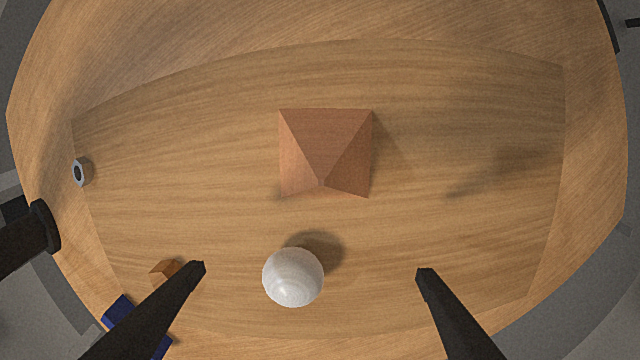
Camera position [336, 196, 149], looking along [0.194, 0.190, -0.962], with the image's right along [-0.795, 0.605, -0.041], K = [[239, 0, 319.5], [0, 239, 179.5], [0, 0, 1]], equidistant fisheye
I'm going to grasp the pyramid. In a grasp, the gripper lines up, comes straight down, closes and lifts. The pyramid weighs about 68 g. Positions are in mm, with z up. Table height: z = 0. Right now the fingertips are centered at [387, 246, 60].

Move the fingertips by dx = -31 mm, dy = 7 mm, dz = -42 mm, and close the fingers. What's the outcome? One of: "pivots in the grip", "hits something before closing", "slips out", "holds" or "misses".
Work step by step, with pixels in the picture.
Open fingertips: [274, 213] and [440, 213]
Their height above the table: 18 mm
Way in: clear.
Between the pads: nothing. They close 8 mm to the side of it.
Answer: misses

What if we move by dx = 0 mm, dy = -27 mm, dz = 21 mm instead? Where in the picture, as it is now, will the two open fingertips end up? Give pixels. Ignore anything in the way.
[145, 245] and [401, 263]
